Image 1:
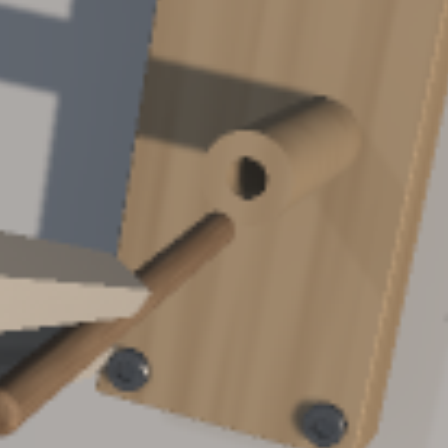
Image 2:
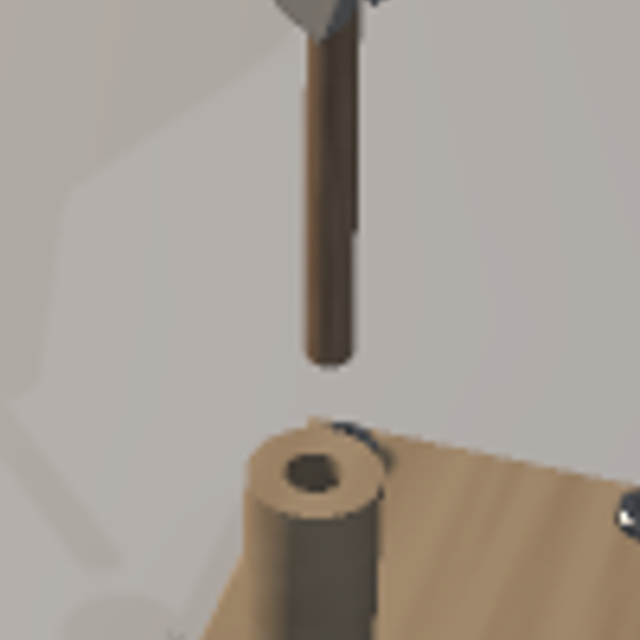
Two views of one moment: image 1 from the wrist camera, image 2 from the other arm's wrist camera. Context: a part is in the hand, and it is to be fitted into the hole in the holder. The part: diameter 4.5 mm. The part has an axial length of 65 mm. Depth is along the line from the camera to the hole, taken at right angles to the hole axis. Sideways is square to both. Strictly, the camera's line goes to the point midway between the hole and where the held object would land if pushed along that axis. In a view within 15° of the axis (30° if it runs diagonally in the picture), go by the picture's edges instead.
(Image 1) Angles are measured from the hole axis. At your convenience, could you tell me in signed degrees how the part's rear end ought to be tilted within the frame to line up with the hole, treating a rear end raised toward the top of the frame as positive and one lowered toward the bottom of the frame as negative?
+3°

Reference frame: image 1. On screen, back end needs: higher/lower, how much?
Higher, 3°

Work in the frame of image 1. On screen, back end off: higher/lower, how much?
Lower, 3°

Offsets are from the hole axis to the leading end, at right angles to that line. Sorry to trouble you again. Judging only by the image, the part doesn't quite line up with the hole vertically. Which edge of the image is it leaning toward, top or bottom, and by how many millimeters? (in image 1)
Bottom, 3.7 mm

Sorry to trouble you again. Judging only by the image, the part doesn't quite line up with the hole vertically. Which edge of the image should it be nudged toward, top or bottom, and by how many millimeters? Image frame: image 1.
Top, 3.7 mm

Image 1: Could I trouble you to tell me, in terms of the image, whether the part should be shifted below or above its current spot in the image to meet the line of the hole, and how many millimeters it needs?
Above, 3.7 mm

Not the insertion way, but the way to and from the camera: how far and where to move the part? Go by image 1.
2.9 mm closer to the camera
